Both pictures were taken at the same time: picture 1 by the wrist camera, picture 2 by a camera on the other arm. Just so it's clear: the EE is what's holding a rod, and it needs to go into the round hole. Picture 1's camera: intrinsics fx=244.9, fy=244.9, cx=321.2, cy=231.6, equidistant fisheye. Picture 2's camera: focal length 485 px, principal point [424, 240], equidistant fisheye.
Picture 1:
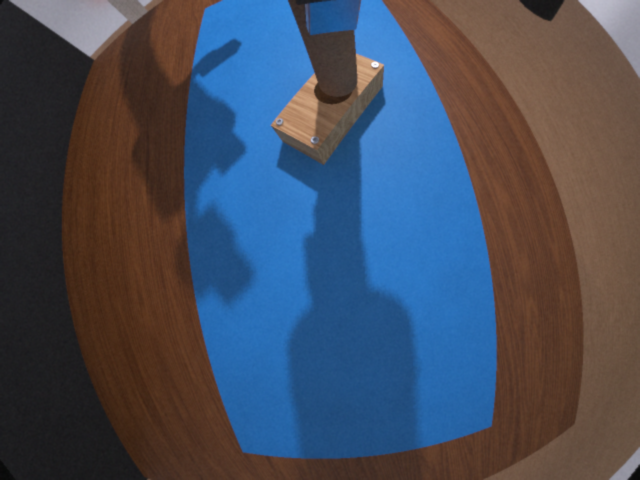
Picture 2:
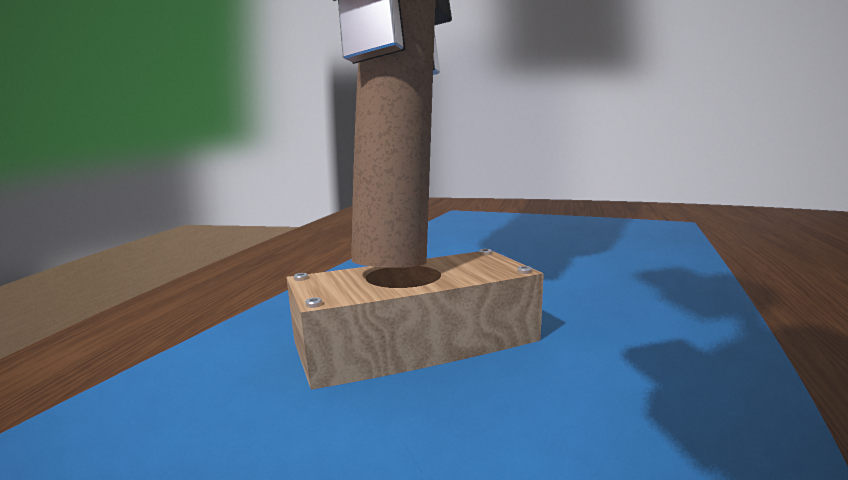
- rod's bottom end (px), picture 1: [337, 80]
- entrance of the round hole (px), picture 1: [333, 89]
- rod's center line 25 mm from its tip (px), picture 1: [334, 61]
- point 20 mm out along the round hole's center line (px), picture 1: [329, 72]
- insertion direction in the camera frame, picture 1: [0.17, 0.10, 0.98]
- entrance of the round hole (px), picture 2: [403, 276]
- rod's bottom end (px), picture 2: [389, 261]
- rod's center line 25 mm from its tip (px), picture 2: [390, 197]
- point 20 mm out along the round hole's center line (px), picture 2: [401, 226]
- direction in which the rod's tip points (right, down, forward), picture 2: [-0.03, 0.99, 0.11]
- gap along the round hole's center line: 6 mm
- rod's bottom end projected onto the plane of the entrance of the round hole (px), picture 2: [389, 276]
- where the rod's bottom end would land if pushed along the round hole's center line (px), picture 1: [338, 85]

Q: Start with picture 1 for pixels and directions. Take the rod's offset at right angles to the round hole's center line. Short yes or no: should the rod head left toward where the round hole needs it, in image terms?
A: Yes

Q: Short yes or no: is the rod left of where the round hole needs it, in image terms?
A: No

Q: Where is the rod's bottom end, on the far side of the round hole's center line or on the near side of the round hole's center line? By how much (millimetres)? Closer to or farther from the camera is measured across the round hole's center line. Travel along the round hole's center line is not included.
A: 3 mm to the far side

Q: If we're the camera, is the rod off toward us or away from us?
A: away from us

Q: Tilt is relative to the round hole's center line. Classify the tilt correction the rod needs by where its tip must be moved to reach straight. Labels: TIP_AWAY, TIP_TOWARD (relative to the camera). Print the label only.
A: TIP_TOWARD
